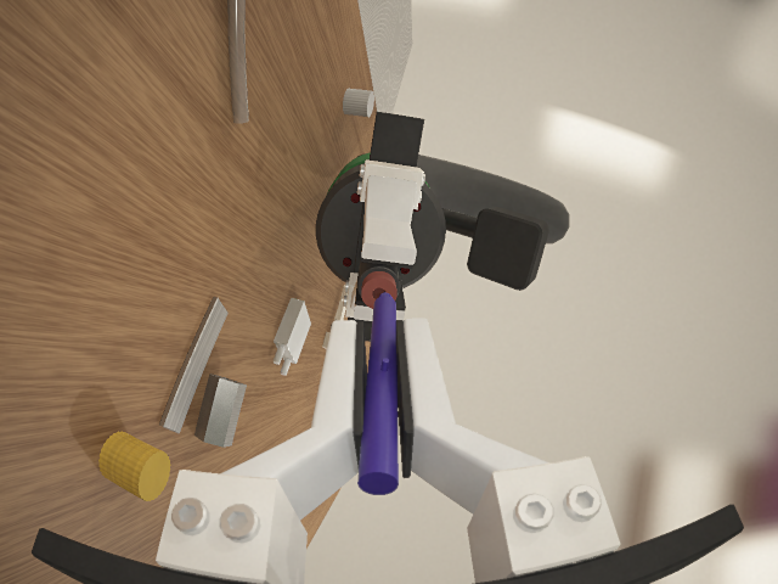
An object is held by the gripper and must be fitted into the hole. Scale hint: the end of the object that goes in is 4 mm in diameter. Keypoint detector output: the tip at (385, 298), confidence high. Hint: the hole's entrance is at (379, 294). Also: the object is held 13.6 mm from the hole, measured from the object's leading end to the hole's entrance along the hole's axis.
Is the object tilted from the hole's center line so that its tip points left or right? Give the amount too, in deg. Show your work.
Tip at (385, 298)
50 mm back along its center line: (380, 415)
If it were straight, that would be at (392, 414)
The difference has a component of 12.0 px left
At about 5.31 px/mm, that's 12.0 / 5.31 = 2.3 mm
Its rear end leans asin(2.3 / 50) = 3° that way, so its tip points right
So: Right, 3 degrees
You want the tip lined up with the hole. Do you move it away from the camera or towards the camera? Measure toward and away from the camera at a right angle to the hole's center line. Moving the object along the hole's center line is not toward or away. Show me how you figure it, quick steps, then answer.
Tip at (385, 298), hole at (379, 294)
Gap along the axis ≈ 13.6 mm
Pushed straight in, it lands at (384, 280)
Its miss has a component of 13.6 px towards the camera
Scale that way ≈ 2.74 px/mm
Offset = 13.6 / 2.74 = 5.0 mm
So: Away
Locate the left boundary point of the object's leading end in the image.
(378, 298)
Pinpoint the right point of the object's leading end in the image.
(392, 298)
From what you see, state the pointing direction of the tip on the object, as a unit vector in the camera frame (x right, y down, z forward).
[0.01, -0.43, 0.90]
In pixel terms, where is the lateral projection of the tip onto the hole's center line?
(379, 313)
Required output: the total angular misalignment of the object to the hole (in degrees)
3 degrees
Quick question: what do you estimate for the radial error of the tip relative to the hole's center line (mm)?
5.3 mm
